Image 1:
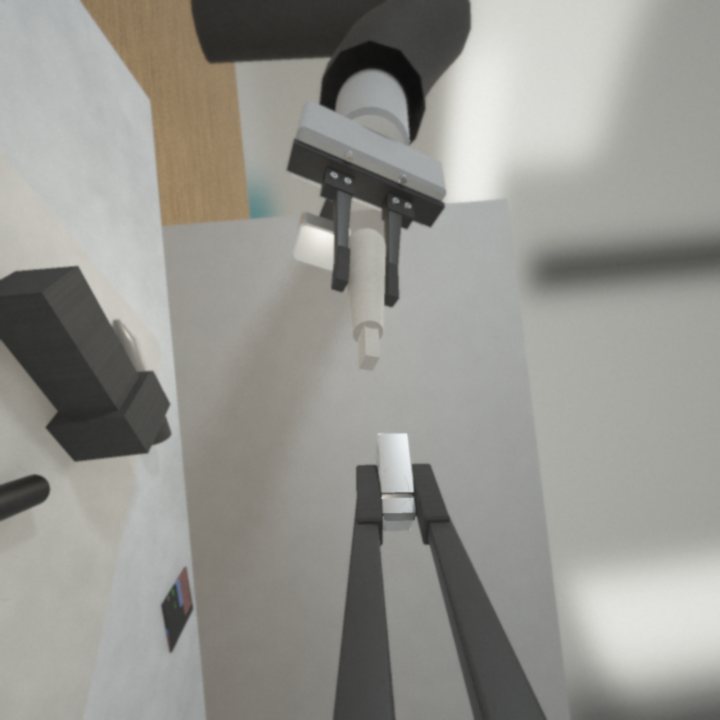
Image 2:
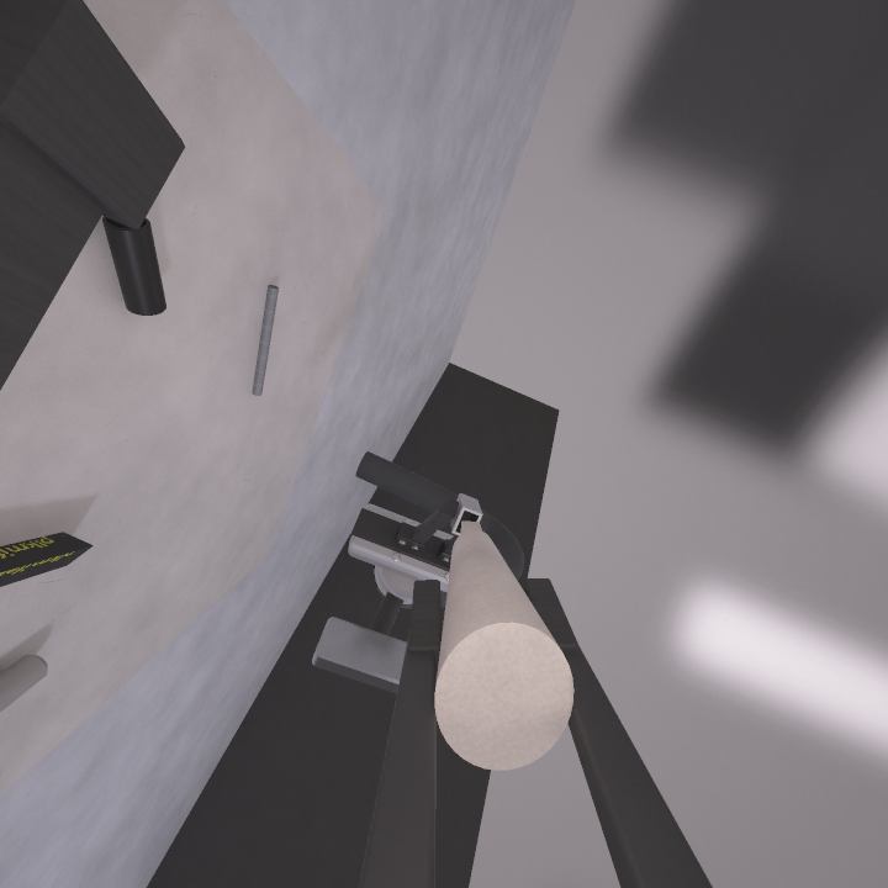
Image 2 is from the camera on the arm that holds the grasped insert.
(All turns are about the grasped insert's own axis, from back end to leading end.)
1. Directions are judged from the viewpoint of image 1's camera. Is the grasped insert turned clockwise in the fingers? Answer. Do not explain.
no
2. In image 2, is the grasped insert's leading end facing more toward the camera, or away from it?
away
